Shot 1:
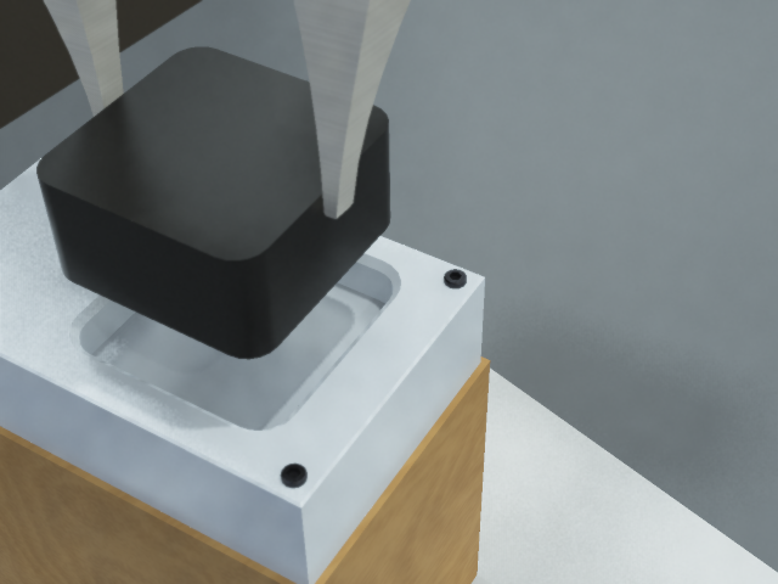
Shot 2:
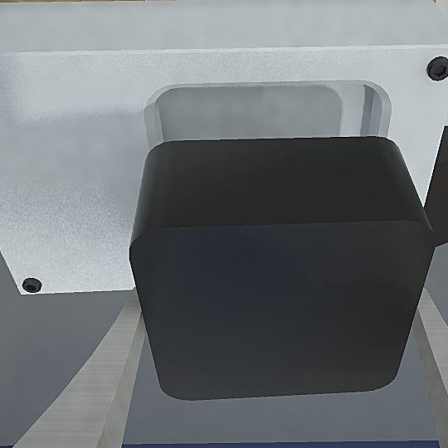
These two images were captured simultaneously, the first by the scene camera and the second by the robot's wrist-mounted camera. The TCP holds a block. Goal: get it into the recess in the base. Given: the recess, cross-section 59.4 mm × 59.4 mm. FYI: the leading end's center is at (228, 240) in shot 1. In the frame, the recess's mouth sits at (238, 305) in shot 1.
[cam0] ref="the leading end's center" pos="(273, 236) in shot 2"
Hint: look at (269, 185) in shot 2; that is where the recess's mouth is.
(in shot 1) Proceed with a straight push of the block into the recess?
Yes. It's lined up and straight, so slide it straight in.
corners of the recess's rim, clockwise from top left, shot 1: (64, 336), (213, 198), (404, 275), (267, 434)
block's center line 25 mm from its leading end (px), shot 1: (217, 155)
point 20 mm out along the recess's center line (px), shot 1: (230, 244)
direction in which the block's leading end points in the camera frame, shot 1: [0.01, 0.72, 0.70]
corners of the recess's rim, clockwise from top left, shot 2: (147, 92), (388, 86), (360, 255), (176, 263)
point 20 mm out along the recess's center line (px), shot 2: (273, 232)
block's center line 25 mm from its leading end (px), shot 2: (281, 312)
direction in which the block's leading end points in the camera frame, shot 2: [-0.07, -0.69, 0.72]
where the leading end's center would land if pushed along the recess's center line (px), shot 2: (269, 186)
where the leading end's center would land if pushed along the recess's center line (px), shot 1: (237, 305)
